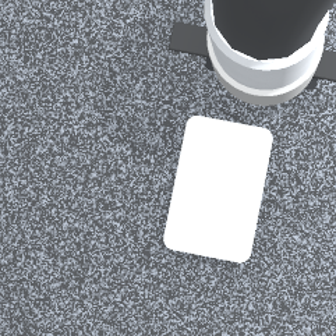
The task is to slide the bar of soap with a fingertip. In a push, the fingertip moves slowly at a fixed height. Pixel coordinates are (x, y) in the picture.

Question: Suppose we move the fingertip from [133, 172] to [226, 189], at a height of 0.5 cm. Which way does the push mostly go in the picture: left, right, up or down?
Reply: right

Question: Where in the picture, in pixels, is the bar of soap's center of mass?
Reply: [219, 189]

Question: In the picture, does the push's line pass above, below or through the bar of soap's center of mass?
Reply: Through it

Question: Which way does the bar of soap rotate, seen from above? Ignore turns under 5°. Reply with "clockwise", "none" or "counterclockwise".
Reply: none
